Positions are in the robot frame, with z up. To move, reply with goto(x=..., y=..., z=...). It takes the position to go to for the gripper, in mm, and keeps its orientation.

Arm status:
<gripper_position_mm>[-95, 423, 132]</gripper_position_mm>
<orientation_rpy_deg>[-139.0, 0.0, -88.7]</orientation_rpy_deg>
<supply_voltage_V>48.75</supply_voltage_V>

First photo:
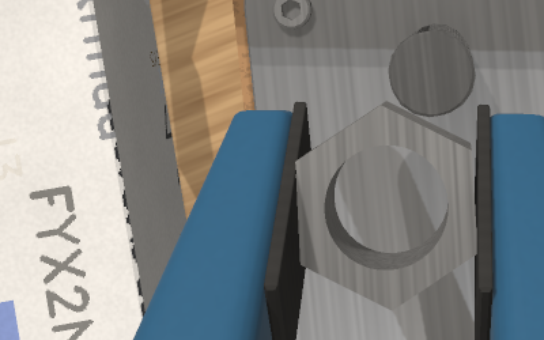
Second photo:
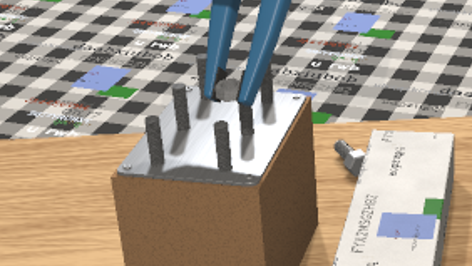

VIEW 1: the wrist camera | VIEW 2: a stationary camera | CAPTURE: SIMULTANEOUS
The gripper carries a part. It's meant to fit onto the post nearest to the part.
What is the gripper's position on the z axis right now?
132
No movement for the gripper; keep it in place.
goto(x=-95, y=423, z=132)
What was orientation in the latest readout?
[-139.0, 0.0, -88.7]
